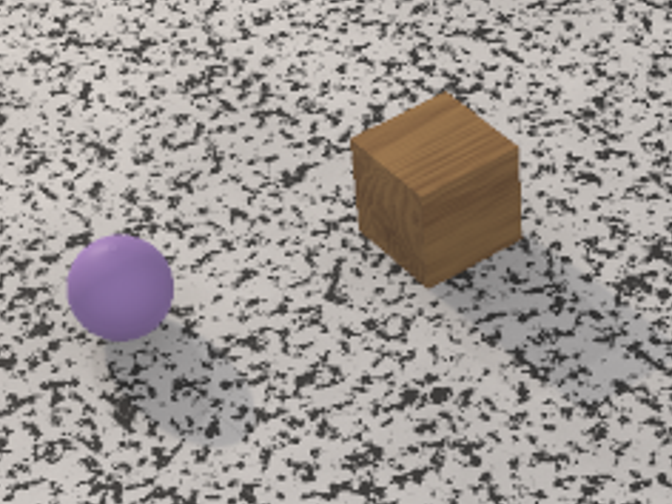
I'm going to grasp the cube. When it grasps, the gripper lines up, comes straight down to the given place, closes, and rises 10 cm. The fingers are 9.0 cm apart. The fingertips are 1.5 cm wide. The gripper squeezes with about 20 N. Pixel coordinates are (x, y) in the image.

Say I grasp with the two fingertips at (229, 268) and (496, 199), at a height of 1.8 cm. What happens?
A finger hits the cube on the way in.
